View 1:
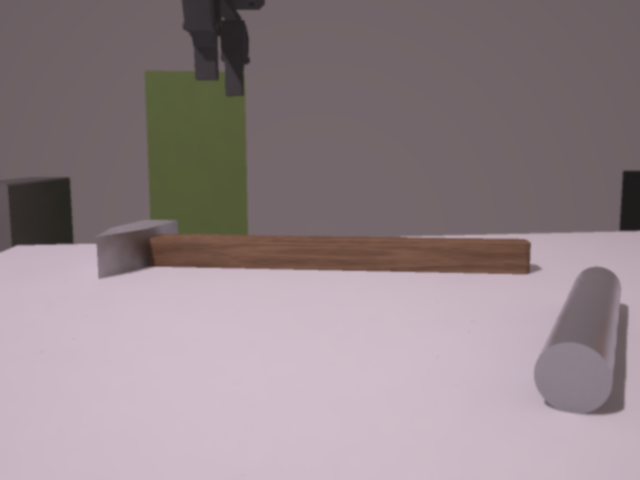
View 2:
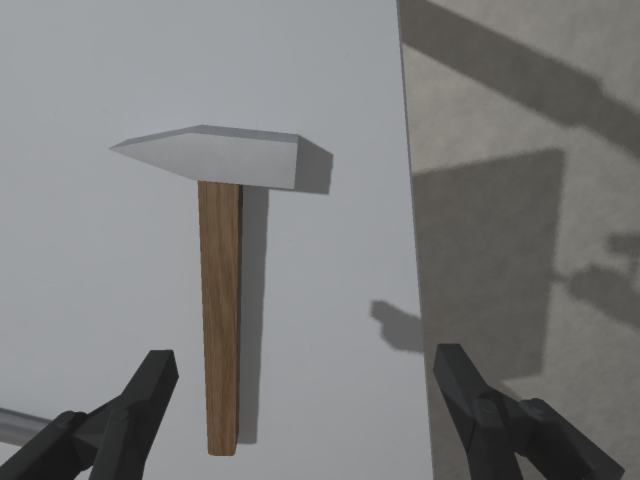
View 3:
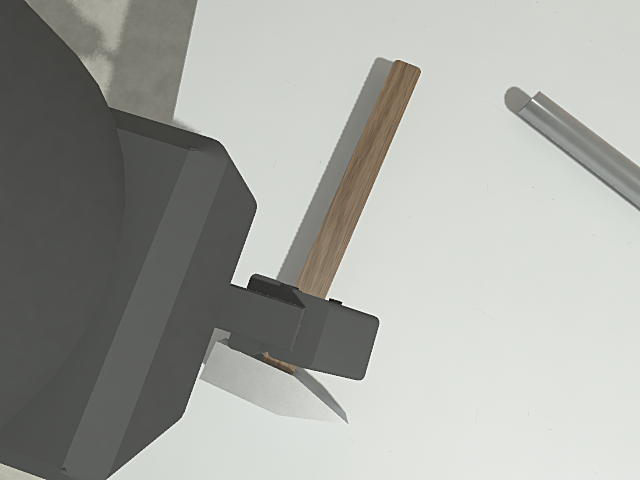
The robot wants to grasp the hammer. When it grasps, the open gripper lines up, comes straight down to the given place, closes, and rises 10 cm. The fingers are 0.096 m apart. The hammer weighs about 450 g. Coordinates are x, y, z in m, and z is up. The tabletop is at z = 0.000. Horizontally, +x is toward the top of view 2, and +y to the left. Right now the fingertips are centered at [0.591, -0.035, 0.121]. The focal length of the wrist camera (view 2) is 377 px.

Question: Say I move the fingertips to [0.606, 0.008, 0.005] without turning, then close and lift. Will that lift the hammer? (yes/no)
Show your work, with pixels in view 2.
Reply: Open fingertips: [159, 209] and [314, 208]
Their height above the table: 0.005 m
Way in: clear.
The fingers overlap it by 0.014 m from their tips.
Width at the pads: 0.022 m
Once gripped, the pads press on it head-on.
Weight: about 450 g
Center of mass: [225, 185], 0.018 m horizontally from the middle of where it's gripped
The pads can hold that.
Answer: yes

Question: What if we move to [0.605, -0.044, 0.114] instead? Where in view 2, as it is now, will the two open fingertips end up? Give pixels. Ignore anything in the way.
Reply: [200, 322] and [457, 317]

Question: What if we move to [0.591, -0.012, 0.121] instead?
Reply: [112, 365] and [374, 359]

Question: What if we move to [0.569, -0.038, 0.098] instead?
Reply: [206, 363] and [419, 358]

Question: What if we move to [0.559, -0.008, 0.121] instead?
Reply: [122, 425] and [359, 418]

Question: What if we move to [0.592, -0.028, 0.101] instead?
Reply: [173, 327] and [403, 322]

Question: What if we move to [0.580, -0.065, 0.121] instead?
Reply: [261, 383] and [507, 377]

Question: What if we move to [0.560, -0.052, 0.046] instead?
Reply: [254, 309] and [417, 306]

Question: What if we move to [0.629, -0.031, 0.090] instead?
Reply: [174, 234] and [415, 231]
